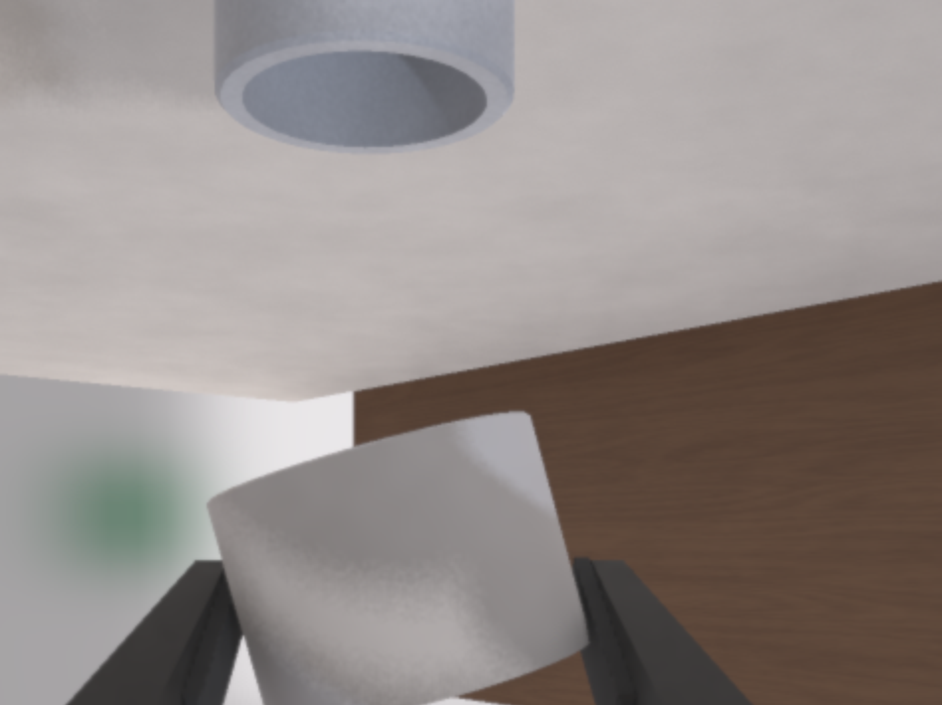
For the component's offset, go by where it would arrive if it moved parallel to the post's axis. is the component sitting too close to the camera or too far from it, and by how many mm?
too far from the camera, 1.6 mm
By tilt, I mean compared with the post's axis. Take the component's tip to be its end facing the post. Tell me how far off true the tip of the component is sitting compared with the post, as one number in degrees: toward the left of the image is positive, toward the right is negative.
15.5°
